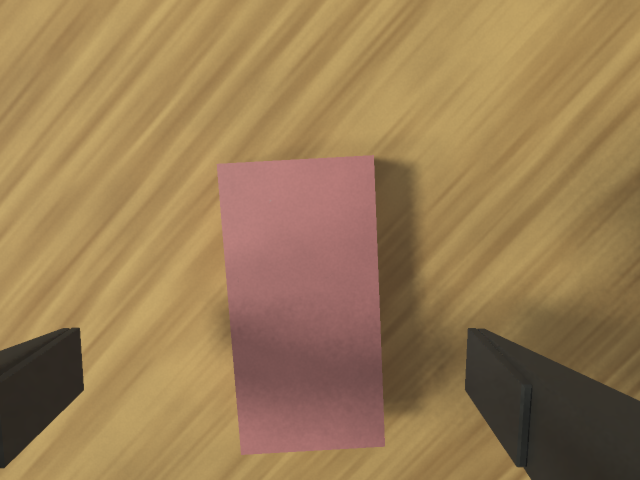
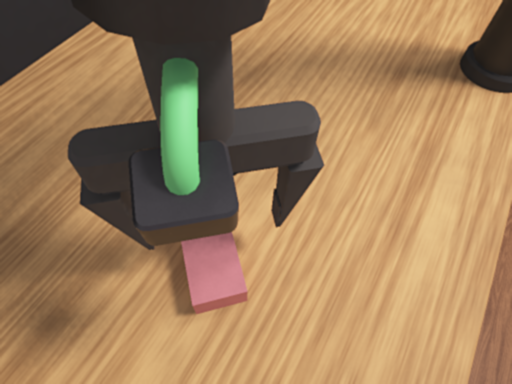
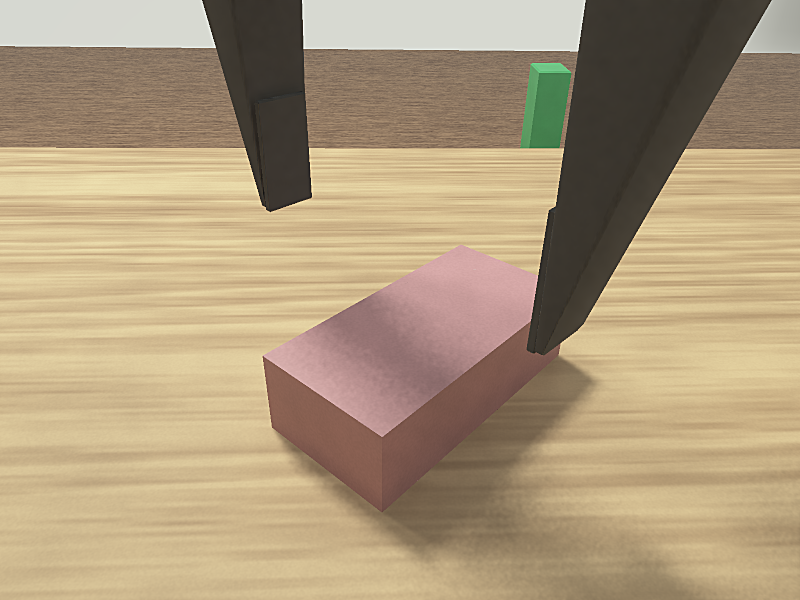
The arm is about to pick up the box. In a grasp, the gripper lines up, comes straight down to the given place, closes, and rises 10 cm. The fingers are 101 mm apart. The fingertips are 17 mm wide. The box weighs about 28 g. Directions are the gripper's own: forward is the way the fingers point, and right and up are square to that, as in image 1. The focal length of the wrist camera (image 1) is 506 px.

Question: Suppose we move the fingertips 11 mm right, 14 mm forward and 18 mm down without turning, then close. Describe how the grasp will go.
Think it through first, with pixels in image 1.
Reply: Open fingertips: (144, 399) and (484, 399)
Their height above the table: 34 mm
Way in: clear.
Between the pads: nothing. They close 7 mm short of it.
Answer: The fingers miss it, and close on air.
